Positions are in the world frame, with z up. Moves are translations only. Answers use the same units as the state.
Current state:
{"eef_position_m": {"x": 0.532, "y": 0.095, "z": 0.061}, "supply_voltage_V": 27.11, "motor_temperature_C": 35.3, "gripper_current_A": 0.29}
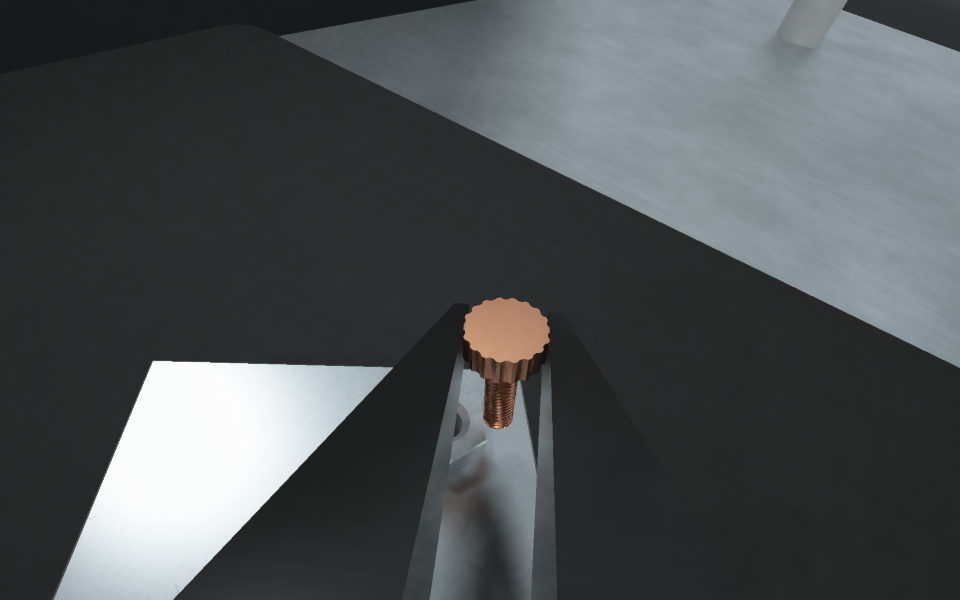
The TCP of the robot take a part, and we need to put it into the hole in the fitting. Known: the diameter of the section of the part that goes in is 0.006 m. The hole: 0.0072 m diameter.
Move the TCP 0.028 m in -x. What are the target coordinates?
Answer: {"x": 0.504, "y": 0.095, "z": 0.061}
